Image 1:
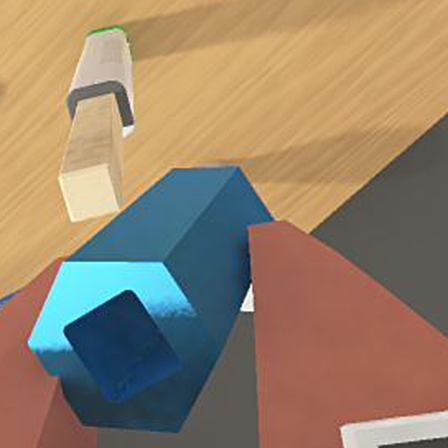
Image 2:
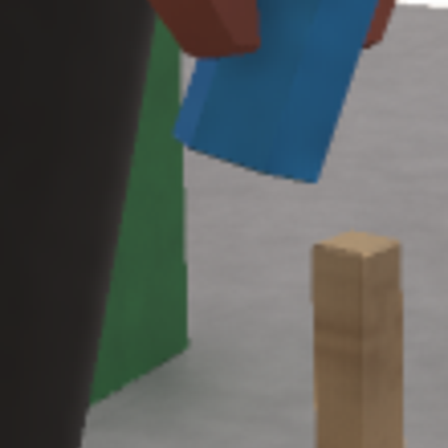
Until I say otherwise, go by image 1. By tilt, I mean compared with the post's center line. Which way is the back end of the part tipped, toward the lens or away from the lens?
Toward the lens
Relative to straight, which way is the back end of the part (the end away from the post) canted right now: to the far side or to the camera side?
Camera side
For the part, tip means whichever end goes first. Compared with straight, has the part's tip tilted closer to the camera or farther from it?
Farther from the camera.
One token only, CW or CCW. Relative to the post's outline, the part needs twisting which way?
CW
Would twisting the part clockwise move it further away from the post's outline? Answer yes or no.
No
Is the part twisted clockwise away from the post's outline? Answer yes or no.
No
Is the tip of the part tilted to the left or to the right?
The tip is tilted to the right.
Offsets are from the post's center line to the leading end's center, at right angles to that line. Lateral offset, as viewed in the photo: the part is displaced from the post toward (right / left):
Right
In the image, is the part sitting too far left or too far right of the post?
Right
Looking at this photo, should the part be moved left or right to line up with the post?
It should be moved left.
